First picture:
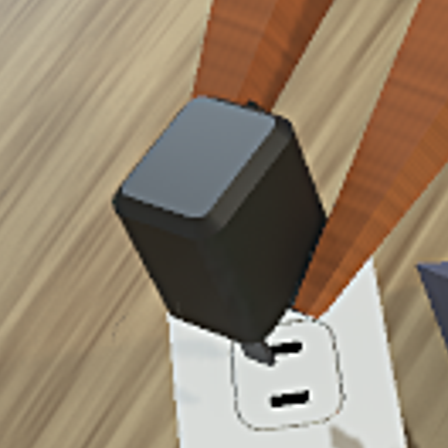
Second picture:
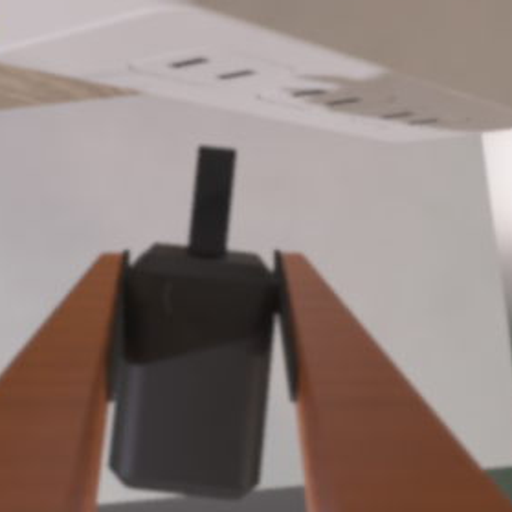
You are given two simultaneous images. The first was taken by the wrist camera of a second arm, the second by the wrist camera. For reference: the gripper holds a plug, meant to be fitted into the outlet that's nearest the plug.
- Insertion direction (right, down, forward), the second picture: [-0.02, -0.98, 0.20]
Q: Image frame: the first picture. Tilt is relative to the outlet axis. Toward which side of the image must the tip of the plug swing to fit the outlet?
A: Left
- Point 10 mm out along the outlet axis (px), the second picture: (214, 127)
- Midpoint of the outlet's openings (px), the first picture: (286, 373)
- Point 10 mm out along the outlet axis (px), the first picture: (280, 342)
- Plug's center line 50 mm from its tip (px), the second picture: (185, 454)
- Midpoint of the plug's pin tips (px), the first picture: (279, 335)
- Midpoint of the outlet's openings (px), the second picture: (212, 69)
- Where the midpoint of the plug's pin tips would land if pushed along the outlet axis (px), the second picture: (215, 69)
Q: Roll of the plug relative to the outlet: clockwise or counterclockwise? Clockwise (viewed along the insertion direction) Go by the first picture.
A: Clockwise
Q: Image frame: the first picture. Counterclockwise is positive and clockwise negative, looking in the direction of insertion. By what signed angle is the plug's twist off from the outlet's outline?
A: -40°
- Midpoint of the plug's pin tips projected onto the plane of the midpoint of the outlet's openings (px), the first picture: (286, 376)
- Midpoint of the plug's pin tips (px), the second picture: (217, 147)
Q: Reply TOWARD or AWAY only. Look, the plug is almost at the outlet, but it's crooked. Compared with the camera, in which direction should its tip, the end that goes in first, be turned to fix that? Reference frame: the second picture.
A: AWAY
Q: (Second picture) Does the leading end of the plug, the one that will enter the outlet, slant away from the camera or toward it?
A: toward
